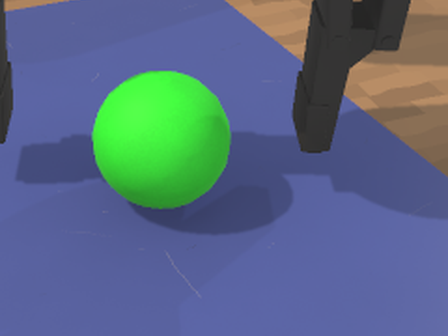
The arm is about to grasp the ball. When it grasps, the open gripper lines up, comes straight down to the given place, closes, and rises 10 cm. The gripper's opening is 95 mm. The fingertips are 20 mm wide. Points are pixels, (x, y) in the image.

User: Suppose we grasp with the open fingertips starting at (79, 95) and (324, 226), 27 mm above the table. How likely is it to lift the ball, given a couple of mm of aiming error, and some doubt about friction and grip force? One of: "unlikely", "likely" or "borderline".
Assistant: borderline
